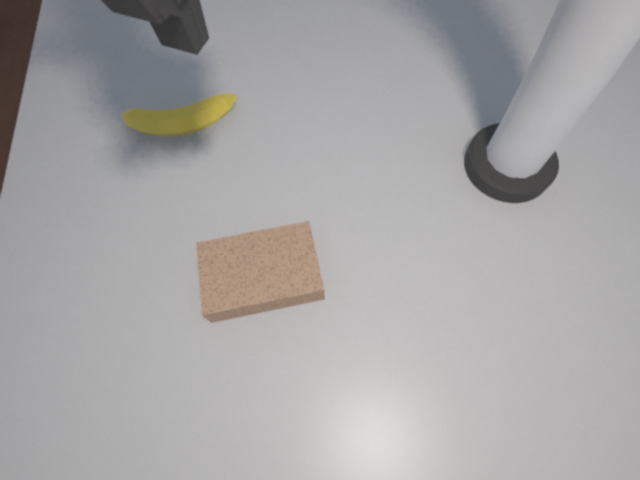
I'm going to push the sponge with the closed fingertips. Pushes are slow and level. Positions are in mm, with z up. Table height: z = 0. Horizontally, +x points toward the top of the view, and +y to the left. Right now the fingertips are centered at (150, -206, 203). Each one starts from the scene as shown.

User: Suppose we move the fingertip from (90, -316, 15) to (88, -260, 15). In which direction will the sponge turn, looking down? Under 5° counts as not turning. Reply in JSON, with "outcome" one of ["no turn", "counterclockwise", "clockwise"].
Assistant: {"outcome": "no turn"}

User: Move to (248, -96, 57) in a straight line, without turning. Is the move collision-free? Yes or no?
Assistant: Yes

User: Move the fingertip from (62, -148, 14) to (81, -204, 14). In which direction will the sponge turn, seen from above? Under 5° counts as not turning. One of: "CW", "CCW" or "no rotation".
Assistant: no rotation

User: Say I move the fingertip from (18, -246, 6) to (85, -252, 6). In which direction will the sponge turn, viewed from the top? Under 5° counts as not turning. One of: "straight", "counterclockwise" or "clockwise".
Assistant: counterclockwise

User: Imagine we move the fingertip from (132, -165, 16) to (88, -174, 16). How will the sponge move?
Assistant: It slides, and turns counterclockwise by about 25° (seen from above).

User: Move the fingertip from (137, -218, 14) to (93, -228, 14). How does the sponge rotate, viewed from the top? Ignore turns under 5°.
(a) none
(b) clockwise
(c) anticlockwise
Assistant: b

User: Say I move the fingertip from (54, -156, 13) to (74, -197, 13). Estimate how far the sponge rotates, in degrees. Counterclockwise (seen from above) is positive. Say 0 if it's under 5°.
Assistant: 0
